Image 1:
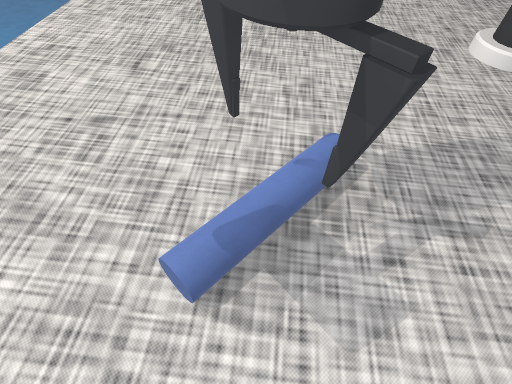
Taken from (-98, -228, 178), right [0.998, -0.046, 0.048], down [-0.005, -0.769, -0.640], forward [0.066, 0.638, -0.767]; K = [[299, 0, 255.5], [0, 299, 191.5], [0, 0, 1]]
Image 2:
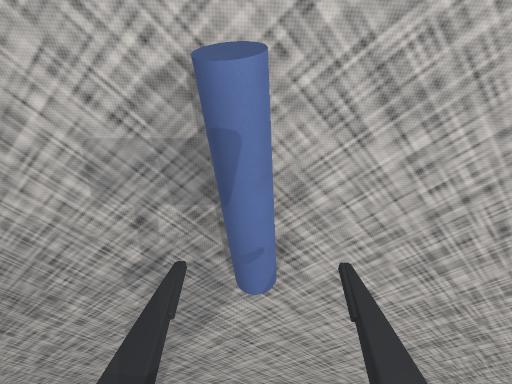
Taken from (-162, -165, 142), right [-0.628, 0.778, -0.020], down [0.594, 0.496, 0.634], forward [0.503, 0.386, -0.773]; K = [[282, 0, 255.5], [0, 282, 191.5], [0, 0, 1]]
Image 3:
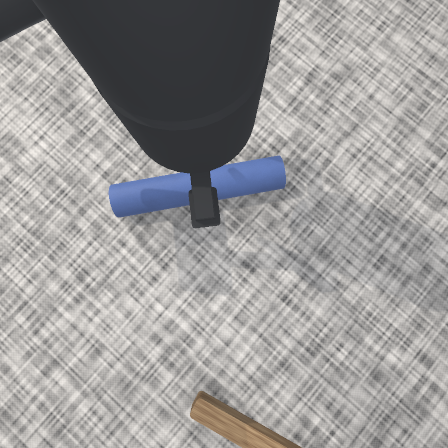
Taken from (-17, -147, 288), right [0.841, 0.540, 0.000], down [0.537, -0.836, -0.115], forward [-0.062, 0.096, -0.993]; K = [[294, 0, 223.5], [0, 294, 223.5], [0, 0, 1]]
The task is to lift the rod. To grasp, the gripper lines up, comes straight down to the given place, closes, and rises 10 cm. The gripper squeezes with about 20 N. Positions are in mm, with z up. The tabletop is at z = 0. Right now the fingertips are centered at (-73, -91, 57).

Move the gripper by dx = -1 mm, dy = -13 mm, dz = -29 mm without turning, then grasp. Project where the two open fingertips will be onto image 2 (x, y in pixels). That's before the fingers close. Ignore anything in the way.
(177, 211) and (312, 211)

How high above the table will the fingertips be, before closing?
28 mm

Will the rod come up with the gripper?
No.

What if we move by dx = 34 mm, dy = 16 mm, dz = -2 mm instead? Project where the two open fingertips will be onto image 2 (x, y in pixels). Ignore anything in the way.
(181, 299) and (310, 300)

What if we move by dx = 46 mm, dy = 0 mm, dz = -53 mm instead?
(169, 232) and (273, 233)

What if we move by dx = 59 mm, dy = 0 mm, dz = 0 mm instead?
(137, 309) and (262, 310)

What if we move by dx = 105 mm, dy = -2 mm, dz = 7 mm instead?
(101, 345) and (214, 347)
